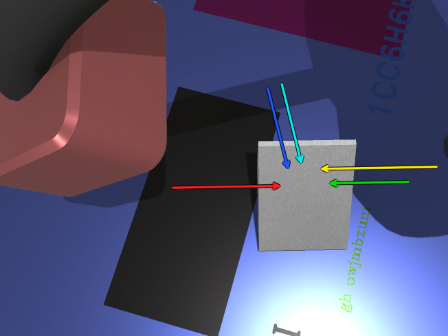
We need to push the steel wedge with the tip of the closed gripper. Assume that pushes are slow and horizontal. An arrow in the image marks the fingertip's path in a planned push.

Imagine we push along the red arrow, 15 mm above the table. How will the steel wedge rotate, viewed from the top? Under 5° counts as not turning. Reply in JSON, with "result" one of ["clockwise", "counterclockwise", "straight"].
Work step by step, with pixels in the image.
The push goes from [173, 187] to [278, 185].
In the image, it goes mostly right.
The center of mass is at [302, 188].
The push's line passes through the center of mass.
Pushing right, through the center of mass, slides it with almost no turn.
Answer: {"result": "straight"}
